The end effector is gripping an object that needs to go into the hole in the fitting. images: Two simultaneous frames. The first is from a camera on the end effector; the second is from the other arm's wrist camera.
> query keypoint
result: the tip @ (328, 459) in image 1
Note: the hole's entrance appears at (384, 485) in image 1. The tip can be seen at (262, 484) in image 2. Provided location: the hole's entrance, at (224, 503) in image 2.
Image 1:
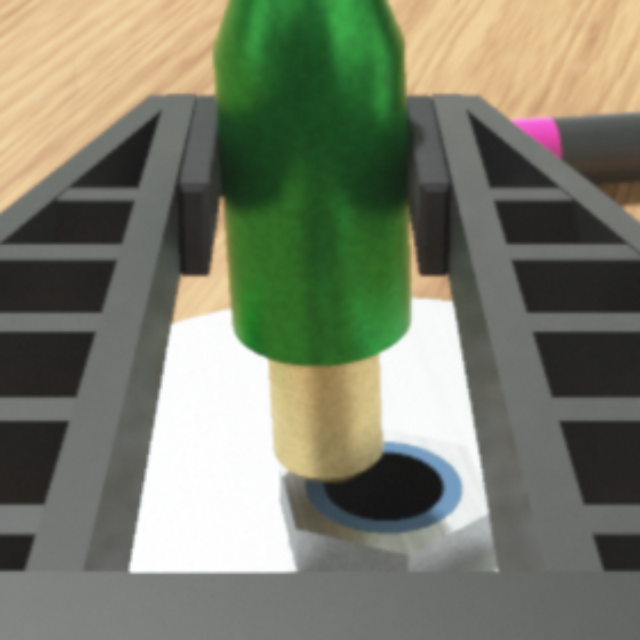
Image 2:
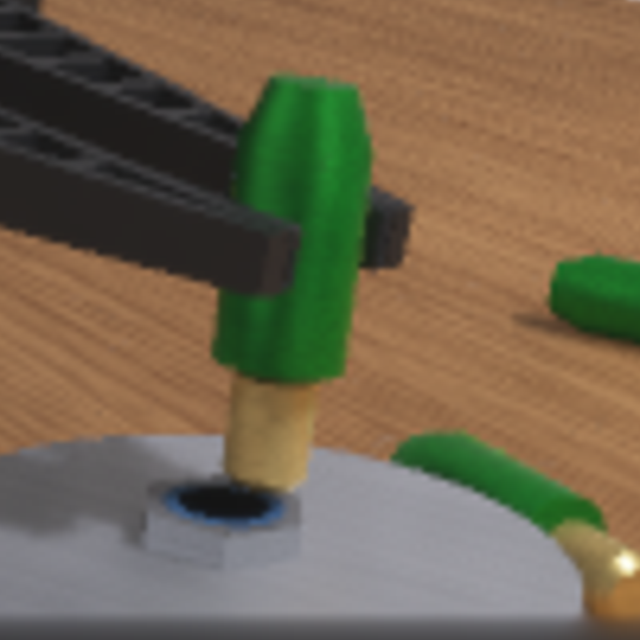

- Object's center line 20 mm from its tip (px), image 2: (284, 309)
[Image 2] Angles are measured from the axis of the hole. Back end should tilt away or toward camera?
toward
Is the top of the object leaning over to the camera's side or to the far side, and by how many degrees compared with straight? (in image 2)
To the far side, 3 degrees.
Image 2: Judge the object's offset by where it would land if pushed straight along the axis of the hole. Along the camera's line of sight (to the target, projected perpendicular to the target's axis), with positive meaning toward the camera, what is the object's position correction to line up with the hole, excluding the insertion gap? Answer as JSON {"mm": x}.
{"mm": 3}
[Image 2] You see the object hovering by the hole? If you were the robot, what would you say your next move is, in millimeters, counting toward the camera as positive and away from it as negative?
+3 mm
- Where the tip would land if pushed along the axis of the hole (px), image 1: (328, 475)
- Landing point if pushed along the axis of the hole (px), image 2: (260, 498)
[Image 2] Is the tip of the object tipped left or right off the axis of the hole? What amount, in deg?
1 degree left
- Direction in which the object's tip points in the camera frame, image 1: [0.04, 0.93, 0.37]
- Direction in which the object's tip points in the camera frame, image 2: [-0.13, 0.99, 0.07]
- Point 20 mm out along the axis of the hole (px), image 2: (242, 328)
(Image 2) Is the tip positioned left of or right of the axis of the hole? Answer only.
Right
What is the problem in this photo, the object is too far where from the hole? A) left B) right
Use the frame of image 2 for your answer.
B
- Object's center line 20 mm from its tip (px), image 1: (318, 255)
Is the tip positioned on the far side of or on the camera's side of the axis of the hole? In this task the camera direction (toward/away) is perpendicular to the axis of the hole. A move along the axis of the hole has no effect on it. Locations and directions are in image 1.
Far side
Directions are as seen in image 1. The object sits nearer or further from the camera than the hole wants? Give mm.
Further, 1 mm.
